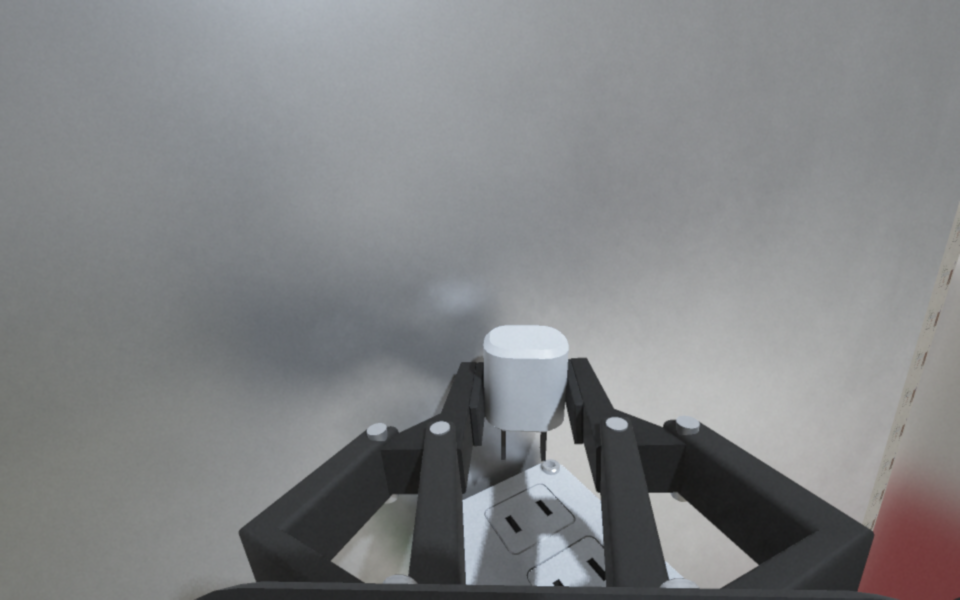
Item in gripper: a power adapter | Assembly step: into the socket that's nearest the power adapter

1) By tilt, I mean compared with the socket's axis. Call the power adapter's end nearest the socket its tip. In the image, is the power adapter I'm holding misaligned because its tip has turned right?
No

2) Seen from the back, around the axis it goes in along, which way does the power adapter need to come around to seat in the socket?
Counterclockwise

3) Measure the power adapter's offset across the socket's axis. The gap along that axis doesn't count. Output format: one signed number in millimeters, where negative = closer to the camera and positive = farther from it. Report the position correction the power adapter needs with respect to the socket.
-1

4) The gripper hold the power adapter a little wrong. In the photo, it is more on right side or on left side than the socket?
Left side
